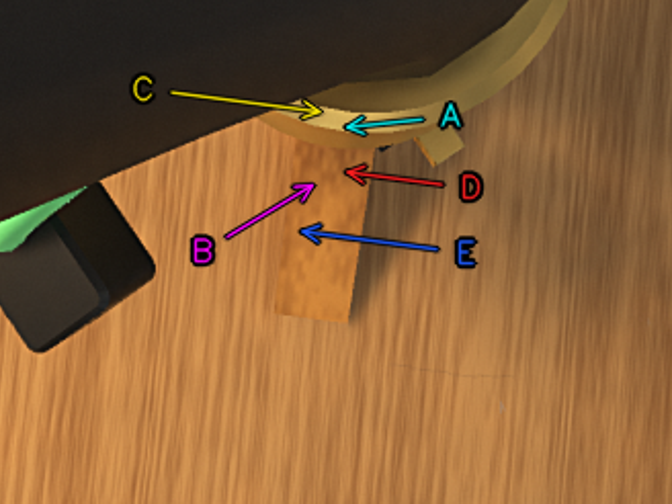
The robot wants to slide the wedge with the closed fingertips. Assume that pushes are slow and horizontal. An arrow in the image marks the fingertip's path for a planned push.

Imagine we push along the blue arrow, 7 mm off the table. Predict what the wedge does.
It slides, and turns clockwise by about 35° (seen from above).

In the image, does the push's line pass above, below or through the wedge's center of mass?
Below it

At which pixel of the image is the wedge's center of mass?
(330, 171)

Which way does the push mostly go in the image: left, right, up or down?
left
